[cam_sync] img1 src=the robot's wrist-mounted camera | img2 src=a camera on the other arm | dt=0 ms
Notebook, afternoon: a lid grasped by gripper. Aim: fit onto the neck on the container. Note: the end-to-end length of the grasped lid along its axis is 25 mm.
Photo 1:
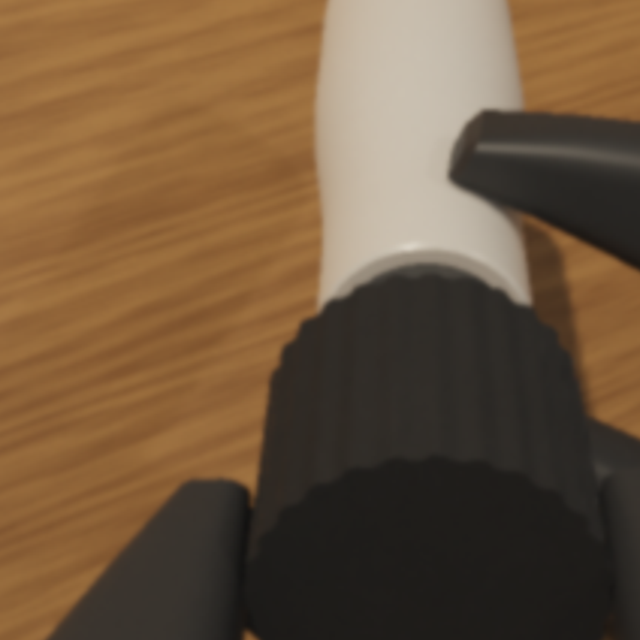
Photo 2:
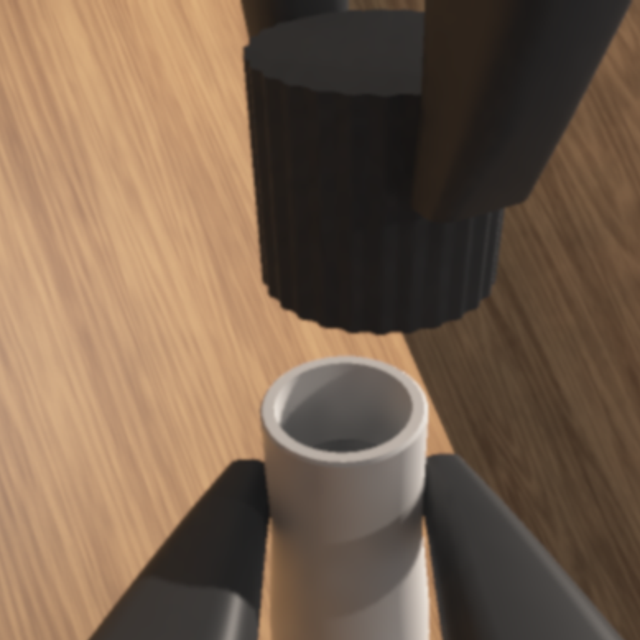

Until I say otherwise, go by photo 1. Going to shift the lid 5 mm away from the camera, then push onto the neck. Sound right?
Yes. It's already straight, so go ahead.

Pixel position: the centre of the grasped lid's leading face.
(424, 408)

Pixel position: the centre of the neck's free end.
(425, 340)

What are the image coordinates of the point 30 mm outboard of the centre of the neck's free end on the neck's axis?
(431, 538)

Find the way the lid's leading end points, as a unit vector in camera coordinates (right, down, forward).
[-0.03, -0.56, 0.83]

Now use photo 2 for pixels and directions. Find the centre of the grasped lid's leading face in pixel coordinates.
(378, 268)

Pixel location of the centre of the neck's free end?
(343, 405)

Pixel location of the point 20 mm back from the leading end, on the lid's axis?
(381, 96)

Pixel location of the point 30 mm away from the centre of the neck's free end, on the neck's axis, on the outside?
(337, 190)

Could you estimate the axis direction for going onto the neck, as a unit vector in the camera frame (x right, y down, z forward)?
[0.02, 0.76, 0.65]

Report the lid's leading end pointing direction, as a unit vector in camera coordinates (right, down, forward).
[0.01, 0.77, 0.64]

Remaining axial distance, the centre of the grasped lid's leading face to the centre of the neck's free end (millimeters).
19 mm

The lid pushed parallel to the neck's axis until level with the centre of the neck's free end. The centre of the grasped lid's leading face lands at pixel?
(377, 390)

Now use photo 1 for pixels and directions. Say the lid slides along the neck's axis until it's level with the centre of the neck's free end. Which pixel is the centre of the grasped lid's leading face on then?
(421, 295)

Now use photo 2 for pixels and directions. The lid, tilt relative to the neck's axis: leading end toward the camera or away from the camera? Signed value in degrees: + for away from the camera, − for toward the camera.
0

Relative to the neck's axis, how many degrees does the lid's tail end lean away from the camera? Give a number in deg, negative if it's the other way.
0

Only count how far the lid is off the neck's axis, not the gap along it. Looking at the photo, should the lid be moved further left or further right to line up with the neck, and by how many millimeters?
Further left, 4 mm

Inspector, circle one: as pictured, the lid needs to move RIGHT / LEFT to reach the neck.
Left
